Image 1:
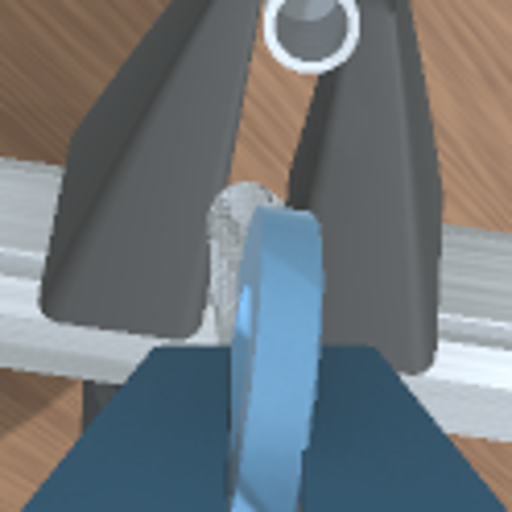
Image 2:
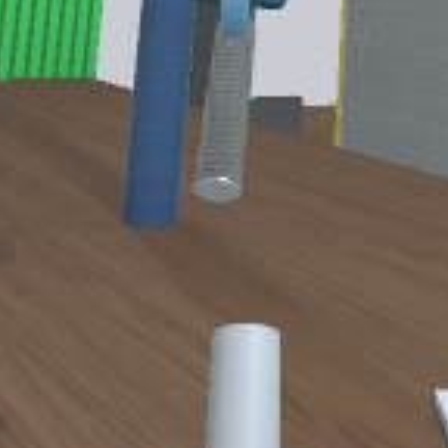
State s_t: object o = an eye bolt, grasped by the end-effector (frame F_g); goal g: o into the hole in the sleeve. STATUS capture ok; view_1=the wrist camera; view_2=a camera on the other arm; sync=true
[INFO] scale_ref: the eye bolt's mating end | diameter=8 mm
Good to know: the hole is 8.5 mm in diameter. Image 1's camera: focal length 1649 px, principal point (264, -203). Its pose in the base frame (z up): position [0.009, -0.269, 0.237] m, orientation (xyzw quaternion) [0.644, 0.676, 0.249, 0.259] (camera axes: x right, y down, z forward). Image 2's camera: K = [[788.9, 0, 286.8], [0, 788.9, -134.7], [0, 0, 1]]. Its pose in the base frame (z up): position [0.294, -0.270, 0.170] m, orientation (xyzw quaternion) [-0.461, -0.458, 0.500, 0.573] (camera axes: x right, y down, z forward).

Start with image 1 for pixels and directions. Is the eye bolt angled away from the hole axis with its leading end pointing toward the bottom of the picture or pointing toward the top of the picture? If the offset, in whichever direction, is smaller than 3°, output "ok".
ok
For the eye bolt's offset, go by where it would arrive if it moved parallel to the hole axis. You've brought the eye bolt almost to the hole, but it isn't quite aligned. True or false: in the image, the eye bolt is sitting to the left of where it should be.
True
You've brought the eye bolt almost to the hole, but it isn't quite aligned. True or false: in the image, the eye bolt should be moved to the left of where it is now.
False
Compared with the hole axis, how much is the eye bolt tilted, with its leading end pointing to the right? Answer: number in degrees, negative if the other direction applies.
-3
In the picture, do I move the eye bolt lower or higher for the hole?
Move it higher in the picture.
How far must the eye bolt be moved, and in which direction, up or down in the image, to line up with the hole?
17.2 mm up
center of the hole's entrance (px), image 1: (311, 25)
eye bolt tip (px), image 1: (245, 217)
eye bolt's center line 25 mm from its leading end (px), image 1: (256, 303)
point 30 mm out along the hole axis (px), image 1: (320, 91)
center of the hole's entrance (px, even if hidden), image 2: (246, 334)
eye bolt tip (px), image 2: (217, 191)
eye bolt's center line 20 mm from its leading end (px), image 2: (229, 83)
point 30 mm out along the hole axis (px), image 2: (252, 159)
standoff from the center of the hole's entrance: 15.5 mm
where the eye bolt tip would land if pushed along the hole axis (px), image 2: (210, 295)
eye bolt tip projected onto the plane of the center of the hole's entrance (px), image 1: (247, 173)
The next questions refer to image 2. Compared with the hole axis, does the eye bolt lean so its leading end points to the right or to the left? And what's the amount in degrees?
left, 3°
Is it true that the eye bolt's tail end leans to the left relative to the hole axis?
no
